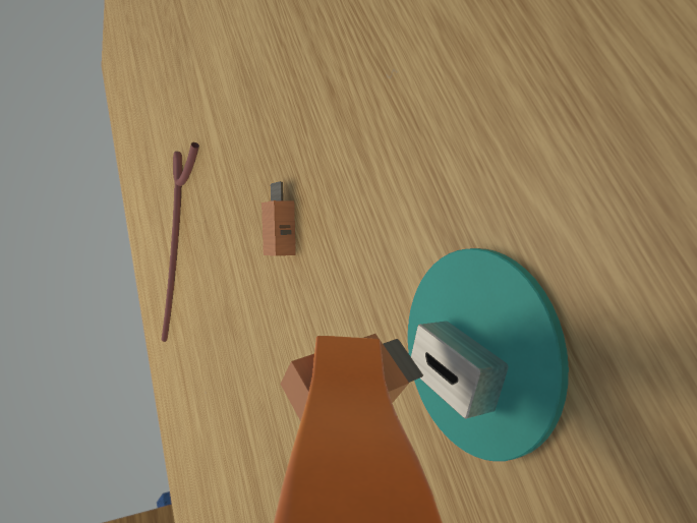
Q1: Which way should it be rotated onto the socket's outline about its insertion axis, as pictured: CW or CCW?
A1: CCW
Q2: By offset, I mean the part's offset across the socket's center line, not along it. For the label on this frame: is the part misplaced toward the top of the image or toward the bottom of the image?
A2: Top
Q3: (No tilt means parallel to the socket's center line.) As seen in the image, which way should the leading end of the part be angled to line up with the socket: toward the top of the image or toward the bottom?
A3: bottom
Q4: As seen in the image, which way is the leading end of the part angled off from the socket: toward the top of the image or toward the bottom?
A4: top
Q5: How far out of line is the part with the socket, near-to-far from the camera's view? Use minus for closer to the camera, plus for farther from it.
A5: +2.4 mm
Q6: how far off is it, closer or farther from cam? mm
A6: farther, 2.4 mm
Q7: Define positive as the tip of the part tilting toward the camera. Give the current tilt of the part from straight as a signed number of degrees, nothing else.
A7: -3.6
